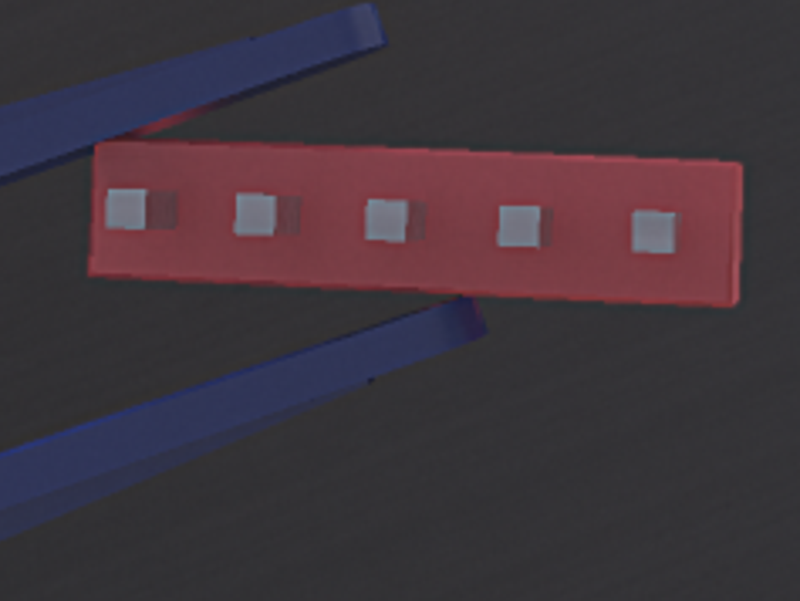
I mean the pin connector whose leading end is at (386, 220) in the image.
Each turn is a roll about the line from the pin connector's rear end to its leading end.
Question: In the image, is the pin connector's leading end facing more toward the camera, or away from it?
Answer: toward
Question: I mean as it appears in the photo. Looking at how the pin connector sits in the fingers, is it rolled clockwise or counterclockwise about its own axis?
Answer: clockwise
